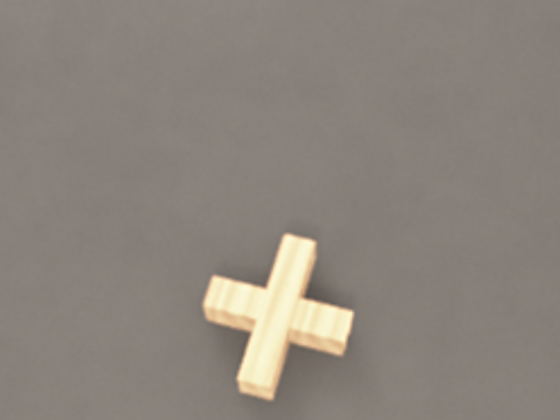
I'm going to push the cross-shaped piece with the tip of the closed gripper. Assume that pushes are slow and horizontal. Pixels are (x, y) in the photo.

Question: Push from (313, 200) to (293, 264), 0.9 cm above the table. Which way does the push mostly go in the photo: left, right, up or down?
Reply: down

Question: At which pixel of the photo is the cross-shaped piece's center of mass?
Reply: (278, 316)

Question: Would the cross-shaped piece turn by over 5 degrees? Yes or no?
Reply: No
